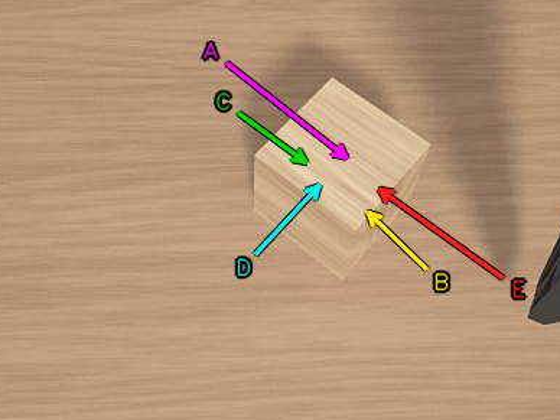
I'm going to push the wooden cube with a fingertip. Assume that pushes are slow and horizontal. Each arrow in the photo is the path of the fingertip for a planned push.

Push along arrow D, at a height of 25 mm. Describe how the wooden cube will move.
It slides along with almost no turn.
